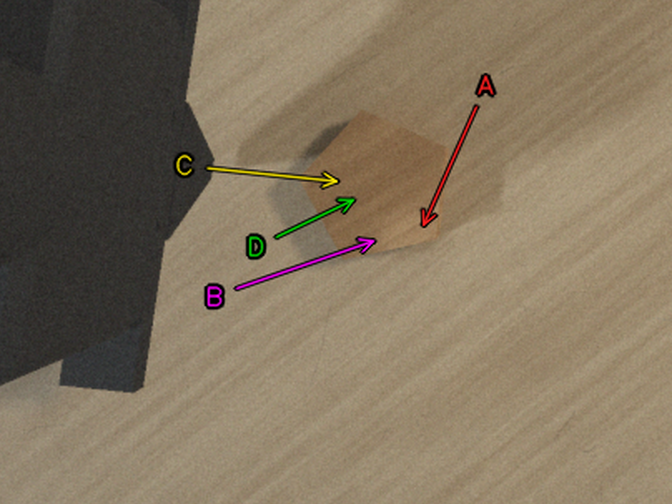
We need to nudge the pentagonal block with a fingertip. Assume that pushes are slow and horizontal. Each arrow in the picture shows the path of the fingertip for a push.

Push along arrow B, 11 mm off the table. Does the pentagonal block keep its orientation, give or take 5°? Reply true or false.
false
